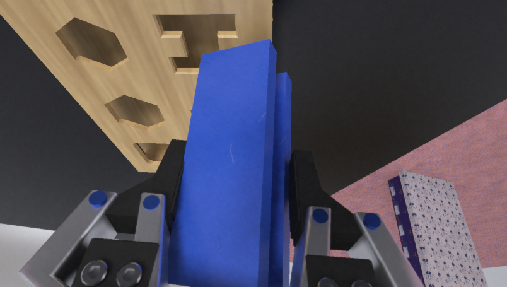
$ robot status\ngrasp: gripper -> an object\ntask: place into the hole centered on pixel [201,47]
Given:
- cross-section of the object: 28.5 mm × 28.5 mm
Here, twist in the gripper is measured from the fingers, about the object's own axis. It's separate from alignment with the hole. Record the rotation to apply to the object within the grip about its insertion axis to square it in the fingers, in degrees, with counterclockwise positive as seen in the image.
-26°
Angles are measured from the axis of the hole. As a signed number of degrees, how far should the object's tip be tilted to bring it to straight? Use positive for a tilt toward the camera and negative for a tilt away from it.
-9°
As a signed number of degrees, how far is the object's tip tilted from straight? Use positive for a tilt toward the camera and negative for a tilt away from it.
+9°
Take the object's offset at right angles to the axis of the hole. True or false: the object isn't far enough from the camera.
False
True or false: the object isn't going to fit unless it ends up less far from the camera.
True
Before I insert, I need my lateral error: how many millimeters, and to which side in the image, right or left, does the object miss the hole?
20.6 mm, right
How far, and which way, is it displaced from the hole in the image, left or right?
20.6 mm right
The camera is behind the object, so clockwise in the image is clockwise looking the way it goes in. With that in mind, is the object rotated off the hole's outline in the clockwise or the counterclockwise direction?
It's rotated off in the counterclockwise direction.
